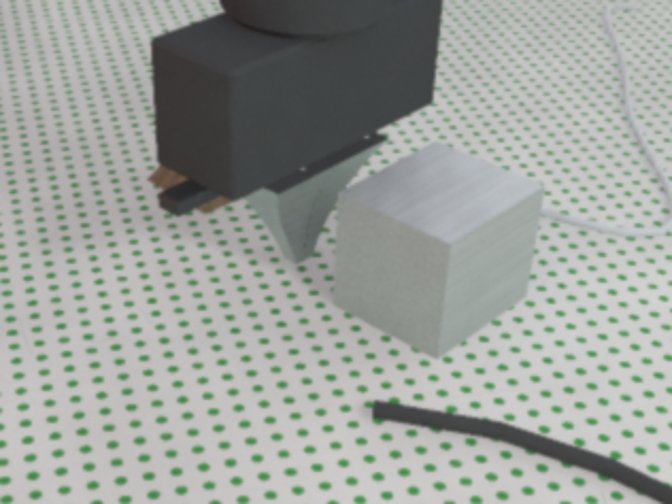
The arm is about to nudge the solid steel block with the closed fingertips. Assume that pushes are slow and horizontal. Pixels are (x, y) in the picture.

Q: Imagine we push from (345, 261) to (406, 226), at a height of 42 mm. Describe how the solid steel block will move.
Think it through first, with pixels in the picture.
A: In the picture, it goes mostly right.
The center of mass is at (436, 246). Projected to the push's height, it's at (441, 203).
The push's line passes through the center of mass.
Pushing right, through the center of mass, slides it with almost no turn.
Answer: It slides along with almost no turn.
